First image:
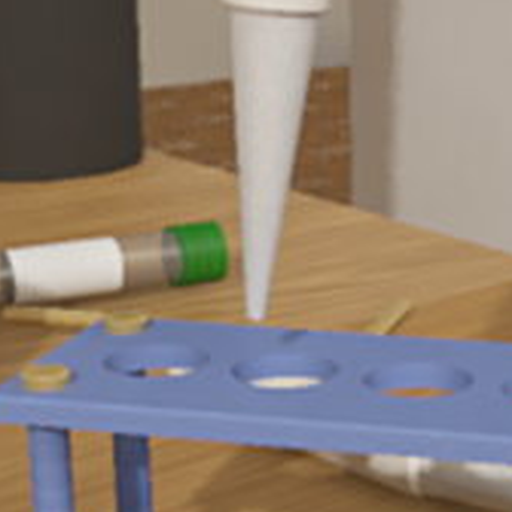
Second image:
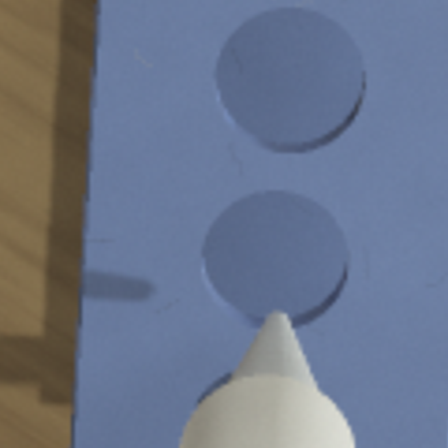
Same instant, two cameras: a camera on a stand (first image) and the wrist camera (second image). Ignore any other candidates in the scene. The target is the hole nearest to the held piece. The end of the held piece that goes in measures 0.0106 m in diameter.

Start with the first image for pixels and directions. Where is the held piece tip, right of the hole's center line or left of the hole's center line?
left

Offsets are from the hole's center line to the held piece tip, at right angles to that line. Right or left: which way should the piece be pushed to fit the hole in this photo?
It should be pushed to the right.

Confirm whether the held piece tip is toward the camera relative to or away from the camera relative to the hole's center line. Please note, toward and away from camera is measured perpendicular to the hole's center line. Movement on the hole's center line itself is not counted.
away

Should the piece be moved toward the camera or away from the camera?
toward the camera

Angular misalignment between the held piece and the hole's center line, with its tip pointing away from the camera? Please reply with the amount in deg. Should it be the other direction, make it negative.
0
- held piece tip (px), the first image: (255, 316)
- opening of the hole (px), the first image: (285, 369)
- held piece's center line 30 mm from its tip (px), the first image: (271, 71)
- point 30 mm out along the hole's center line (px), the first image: (279, 127)
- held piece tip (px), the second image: (277, 323)
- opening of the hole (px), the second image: (275, 261)
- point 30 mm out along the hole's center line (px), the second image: (278, 382)
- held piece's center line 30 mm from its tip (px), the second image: (269, 426)
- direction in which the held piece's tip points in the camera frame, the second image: [0.03, -0.19, 0.98]
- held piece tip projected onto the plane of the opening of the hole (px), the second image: (276, 298)
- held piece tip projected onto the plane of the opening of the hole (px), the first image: (257, 368)

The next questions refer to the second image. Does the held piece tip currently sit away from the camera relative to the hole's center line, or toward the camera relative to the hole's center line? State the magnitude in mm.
away, 3.6 mm

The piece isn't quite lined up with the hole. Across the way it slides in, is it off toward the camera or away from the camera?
away

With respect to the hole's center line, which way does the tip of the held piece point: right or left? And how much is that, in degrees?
right, 2°
